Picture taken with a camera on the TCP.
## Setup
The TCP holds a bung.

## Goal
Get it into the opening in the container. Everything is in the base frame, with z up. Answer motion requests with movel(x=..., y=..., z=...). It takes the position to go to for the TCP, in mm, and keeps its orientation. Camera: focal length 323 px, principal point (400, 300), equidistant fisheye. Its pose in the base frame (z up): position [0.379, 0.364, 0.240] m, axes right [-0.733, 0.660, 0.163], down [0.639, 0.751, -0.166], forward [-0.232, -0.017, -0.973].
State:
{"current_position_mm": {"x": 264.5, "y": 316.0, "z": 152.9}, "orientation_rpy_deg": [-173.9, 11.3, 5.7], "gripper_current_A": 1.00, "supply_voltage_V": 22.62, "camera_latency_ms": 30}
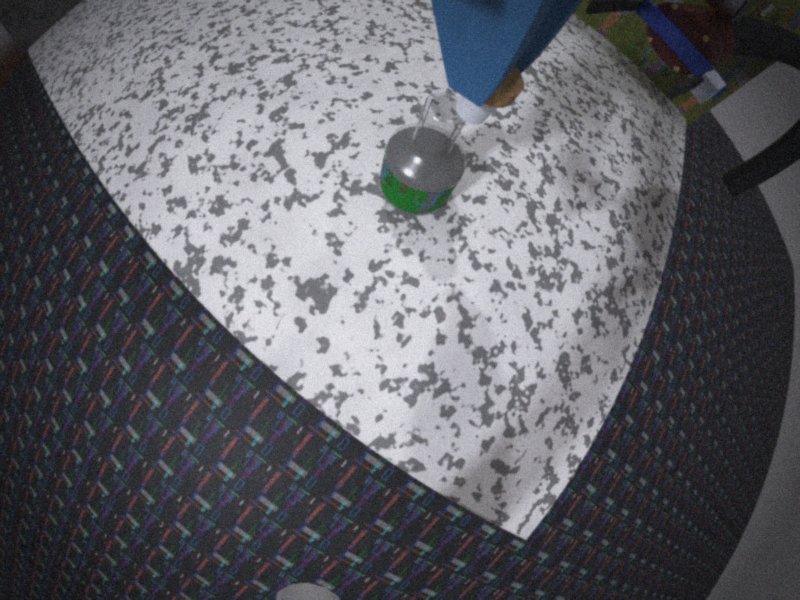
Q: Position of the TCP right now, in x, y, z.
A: {"x": 264.5, "y": 316.0, "z": 152.9}
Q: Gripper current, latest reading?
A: 1.00 A
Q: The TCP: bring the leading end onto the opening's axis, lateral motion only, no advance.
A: movel(x=261.5, y=301.7, z=152.9)
